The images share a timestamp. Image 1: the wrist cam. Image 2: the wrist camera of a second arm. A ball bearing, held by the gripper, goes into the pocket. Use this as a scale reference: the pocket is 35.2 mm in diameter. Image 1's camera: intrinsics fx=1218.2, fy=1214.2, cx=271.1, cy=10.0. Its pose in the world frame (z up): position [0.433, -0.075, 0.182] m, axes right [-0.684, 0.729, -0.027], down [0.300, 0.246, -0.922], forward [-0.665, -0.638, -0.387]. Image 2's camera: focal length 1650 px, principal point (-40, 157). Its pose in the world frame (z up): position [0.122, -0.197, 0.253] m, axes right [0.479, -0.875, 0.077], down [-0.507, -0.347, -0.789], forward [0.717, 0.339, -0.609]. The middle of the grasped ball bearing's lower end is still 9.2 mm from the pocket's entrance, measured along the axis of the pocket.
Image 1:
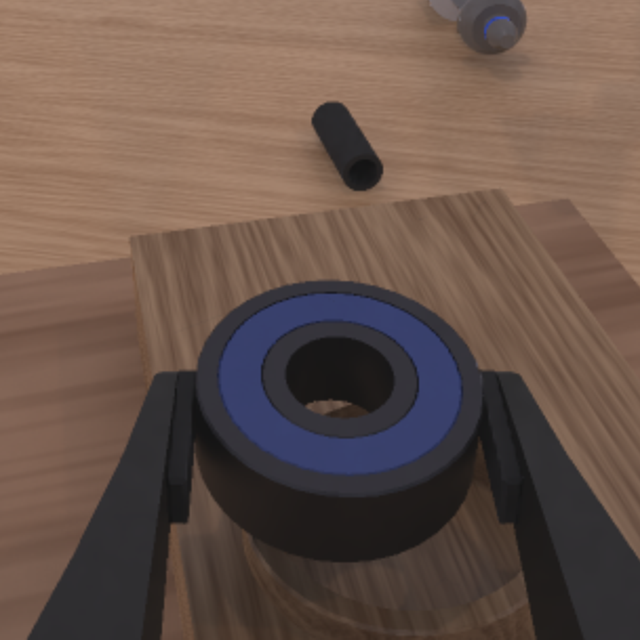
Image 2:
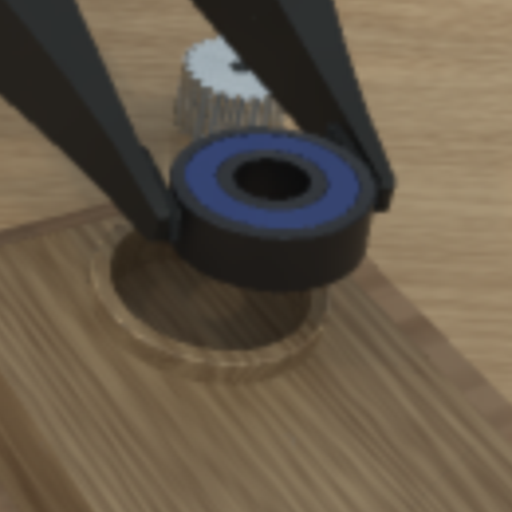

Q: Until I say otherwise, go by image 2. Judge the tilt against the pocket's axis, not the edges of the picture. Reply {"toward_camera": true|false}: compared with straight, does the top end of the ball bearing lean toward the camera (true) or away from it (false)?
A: {"toward_camera": false}

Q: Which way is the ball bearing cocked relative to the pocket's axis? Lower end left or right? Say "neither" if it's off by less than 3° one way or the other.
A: Right

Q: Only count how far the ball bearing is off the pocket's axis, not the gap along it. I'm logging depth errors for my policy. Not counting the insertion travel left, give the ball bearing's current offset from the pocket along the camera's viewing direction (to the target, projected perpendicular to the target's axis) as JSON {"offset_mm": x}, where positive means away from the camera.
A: {"offset_mm": 5}

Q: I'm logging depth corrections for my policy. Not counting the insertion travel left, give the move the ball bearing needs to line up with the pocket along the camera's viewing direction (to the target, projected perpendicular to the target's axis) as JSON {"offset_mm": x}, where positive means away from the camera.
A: {"offset_mm": -5}
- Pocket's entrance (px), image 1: (404, 493)
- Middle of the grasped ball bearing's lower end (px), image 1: (334, 440)
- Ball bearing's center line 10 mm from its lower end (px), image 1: (339, 381)
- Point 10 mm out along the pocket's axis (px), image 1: (405, 431)
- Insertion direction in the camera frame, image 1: [0.03, 0.92, 0.39]
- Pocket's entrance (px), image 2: (210, 279)
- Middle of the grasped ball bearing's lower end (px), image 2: (266, 232)
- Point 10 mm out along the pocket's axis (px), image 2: (220, 235)
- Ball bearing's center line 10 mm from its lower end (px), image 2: (271, 183)
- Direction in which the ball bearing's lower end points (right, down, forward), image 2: [0.01, 0.84, 0.54]
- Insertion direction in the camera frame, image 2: [-0.08, 0.79, 0.61]
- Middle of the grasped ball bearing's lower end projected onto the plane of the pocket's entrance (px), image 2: (256, 272)
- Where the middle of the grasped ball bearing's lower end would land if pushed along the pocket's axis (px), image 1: (335, 497)

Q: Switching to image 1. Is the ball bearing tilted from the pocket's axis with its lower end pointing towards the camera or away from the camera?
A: Away

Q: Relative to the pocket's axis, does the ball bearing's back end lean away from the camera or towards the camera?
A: Towards
